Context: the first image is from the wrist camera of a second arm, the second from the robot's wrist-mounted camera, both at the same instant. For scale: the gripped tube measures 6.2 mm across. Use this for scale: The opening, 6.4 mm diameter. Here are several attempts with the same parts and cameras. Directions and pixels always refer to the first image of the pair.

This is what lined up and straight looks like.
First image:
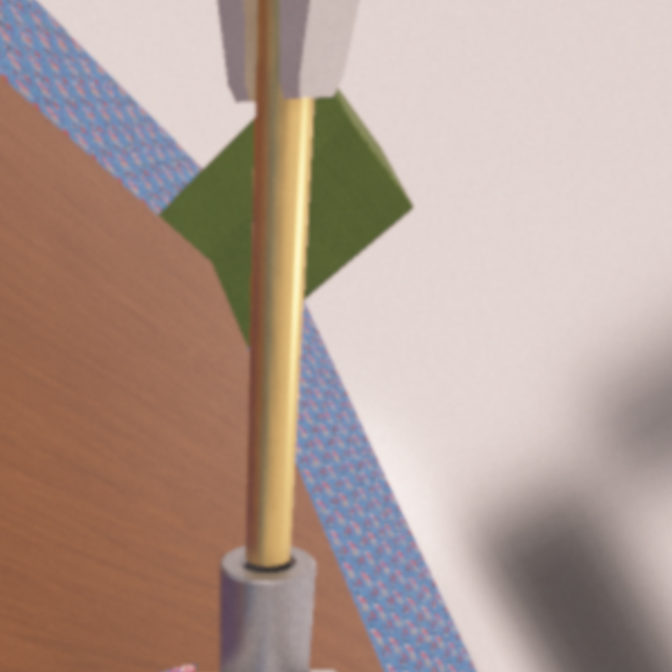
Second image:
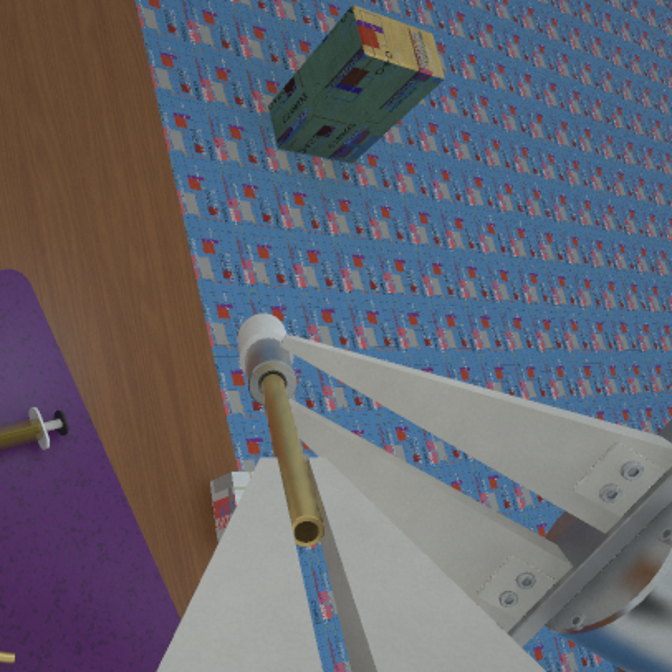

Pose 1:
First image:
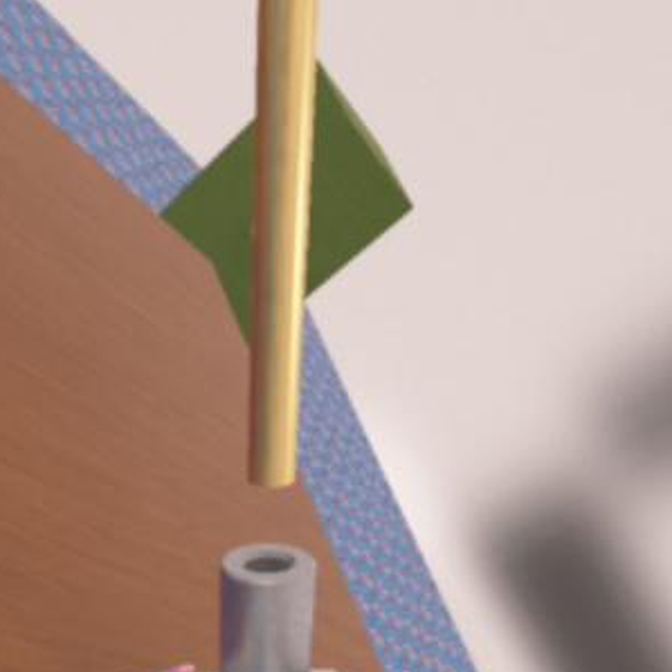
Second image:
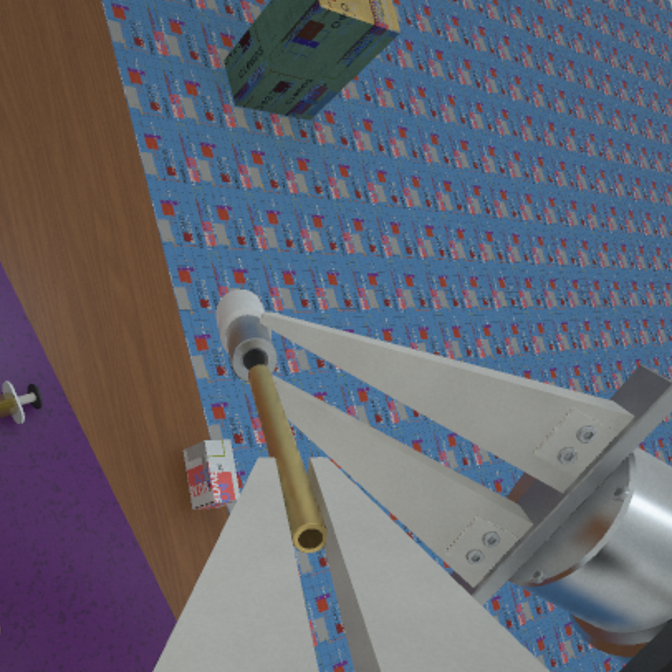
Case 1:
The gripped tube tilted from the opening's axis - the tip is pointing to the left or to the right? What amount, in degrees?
0°
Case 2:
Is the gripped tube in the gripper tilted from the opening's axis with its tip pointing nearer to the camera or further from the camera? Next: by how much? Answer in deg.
0°

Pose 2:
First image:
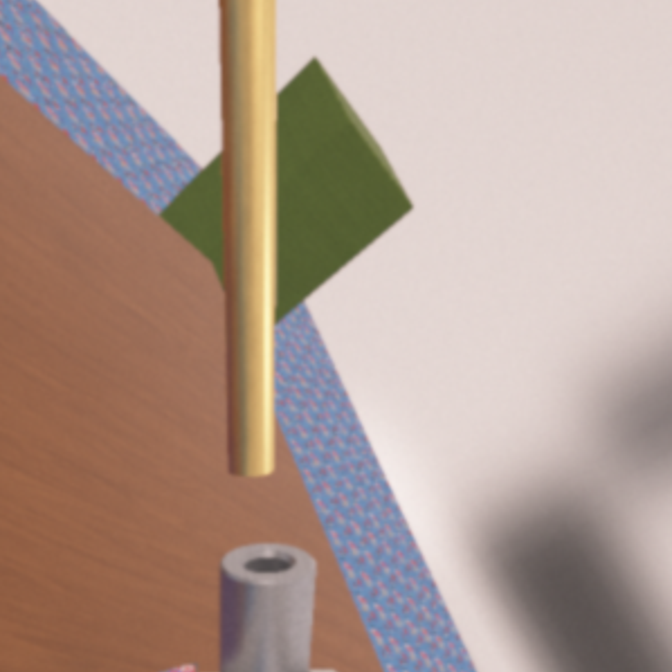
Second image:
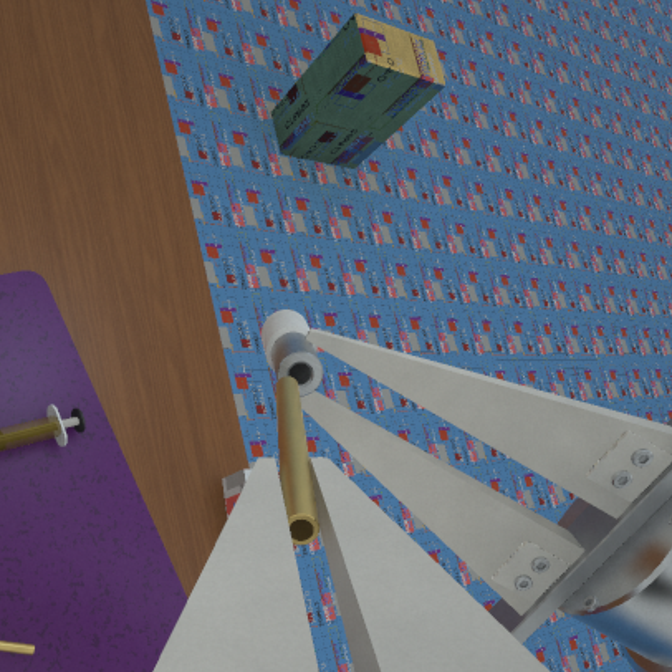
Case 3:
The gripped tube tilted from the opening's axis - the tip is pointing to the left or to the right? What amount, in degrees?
2° right
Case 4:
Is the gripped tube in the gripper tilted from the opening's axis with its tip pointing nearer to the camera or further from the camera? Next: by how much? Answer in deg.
3° nearer

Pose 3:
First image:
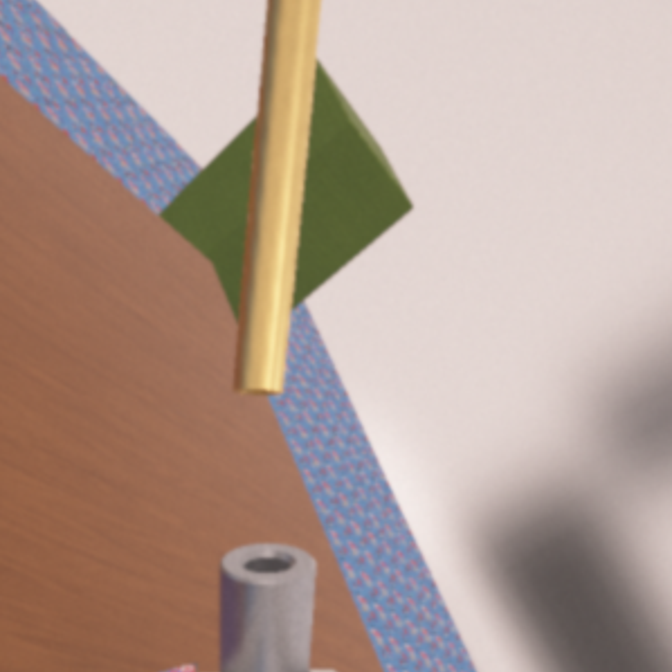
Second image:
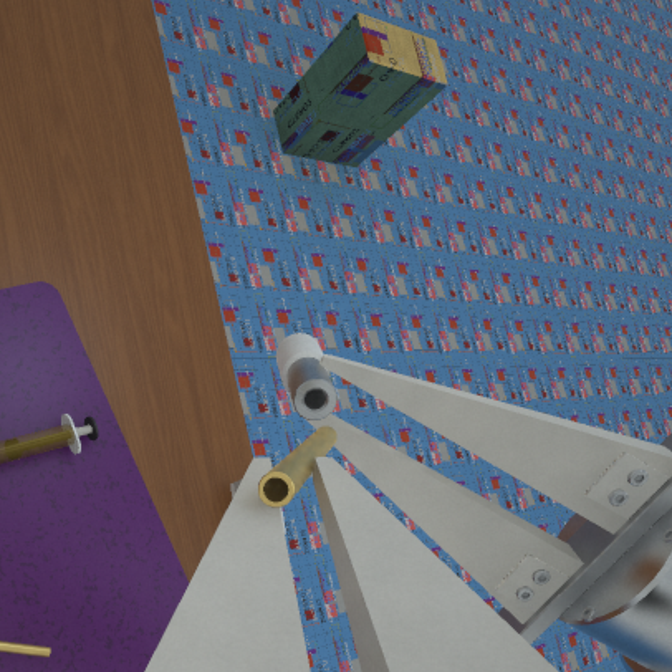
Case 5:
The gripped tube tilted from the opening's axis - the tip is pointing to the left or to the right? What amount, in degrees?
4° left
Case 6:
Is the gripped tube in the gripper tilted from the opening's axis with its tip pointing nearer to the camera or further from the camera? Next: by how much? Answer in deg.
21° nearer

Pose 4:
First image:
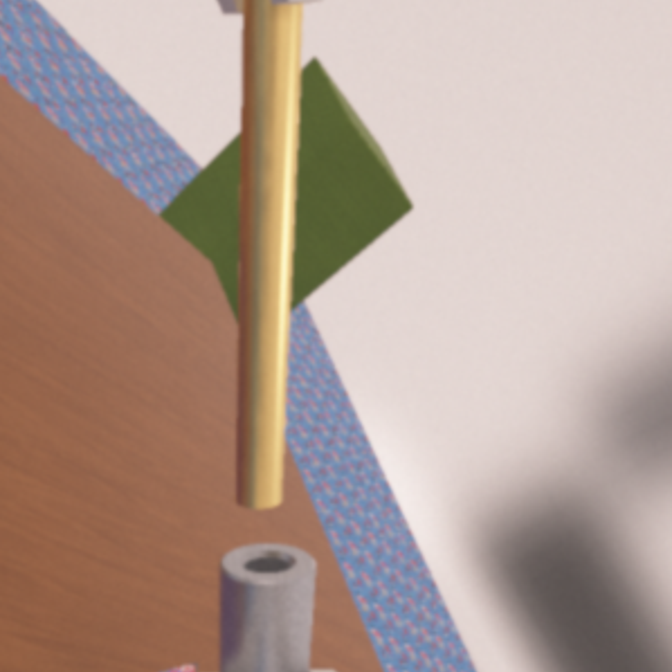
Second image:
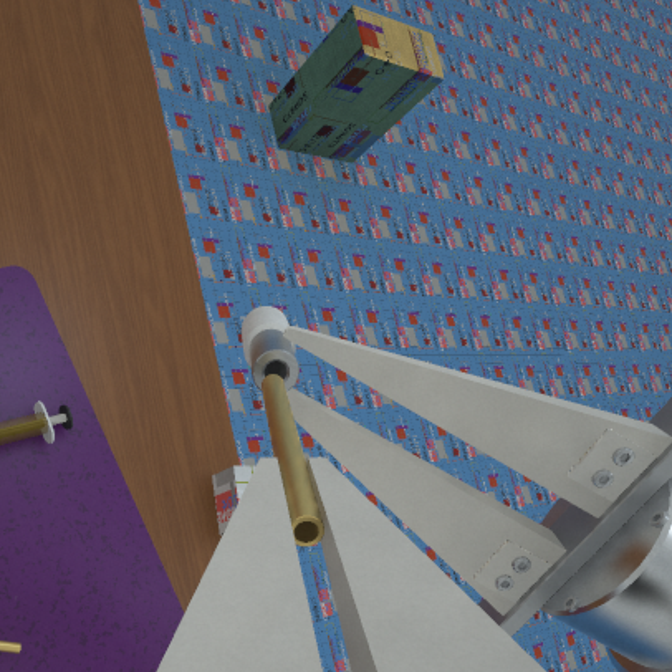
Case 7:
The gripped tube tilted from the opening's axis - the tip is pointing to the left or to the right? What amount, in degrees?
0°
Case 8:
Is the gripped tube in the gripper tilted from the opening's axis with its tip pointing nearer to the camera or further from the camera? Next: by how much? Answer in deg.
0°
